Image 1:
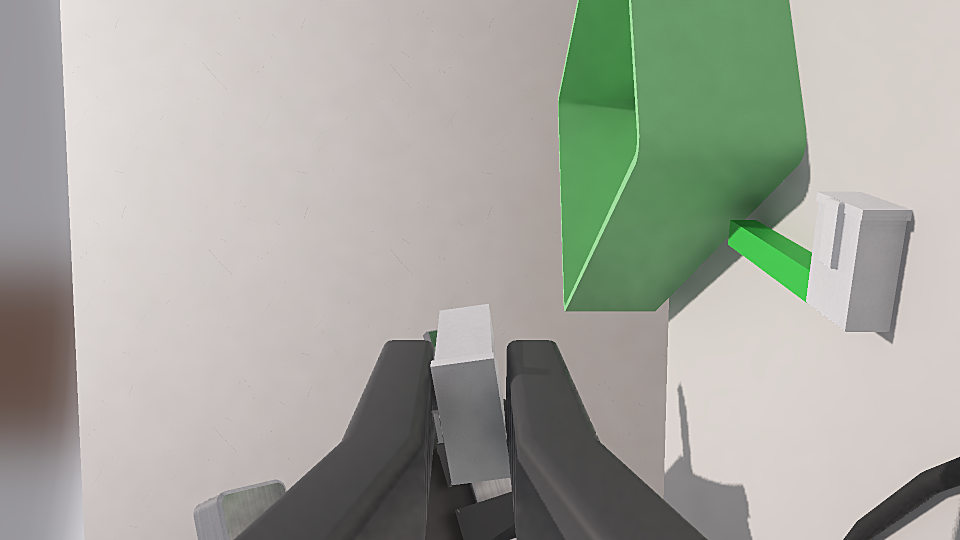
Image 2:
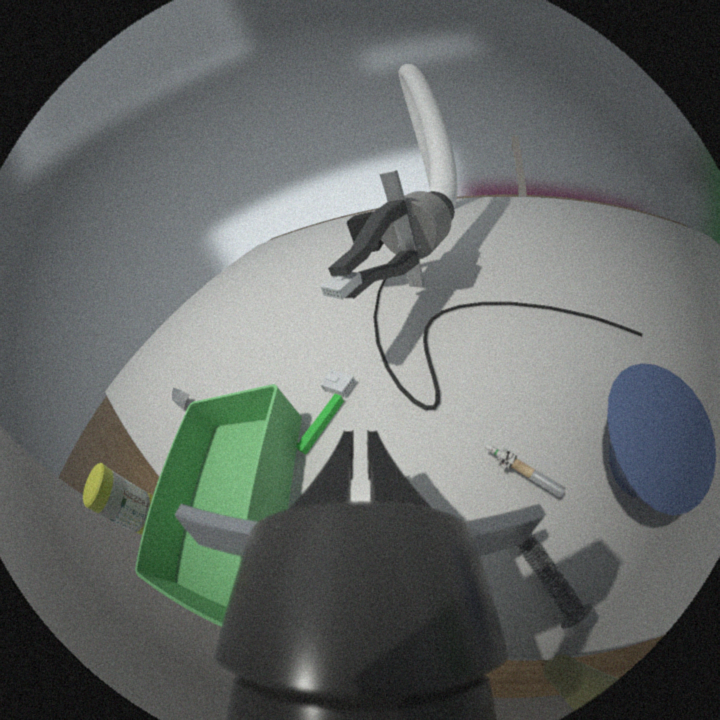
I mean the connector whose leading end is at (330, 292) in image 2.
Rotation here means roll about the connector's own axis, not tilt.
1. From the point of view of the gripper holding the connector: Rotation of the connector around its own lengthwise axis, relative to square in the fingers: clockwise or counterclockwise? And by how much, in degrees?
8.5° counterclockwise
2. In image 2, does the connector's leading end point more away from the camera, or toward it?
toward
